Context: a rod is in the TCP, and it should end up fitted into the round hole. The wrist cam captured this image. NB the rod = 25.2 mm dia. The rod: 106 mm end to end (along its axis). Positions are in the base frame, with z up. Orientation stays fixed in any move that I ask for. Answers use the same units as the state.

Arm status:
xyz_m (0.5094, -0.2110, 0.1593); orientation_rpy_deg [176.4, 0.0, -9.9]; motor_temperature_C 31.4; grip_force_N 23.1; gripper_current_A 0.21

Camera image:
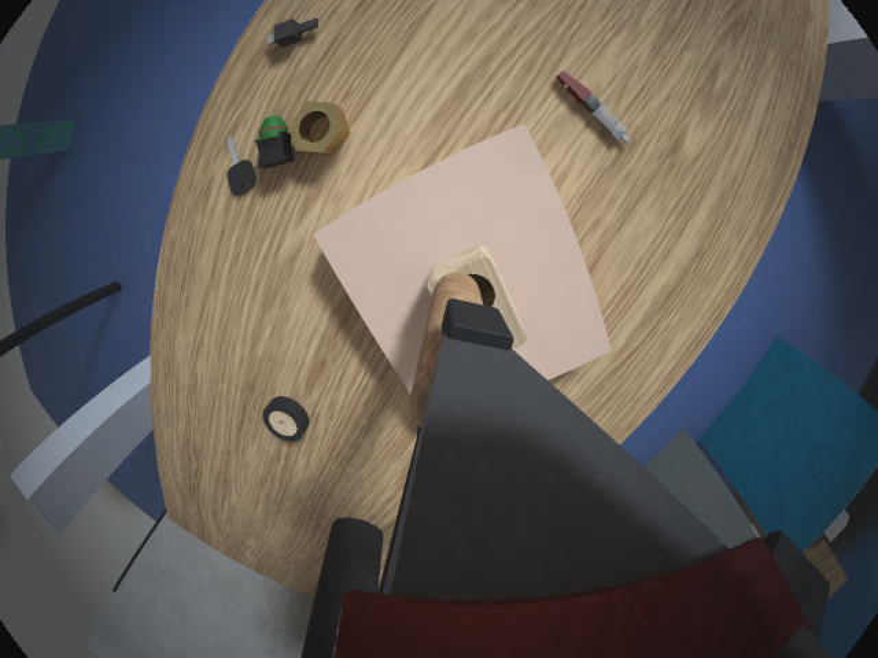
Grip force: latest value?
23.1 N
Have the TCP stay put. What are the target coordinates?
(0.5094, -0.2110, 0.1593)
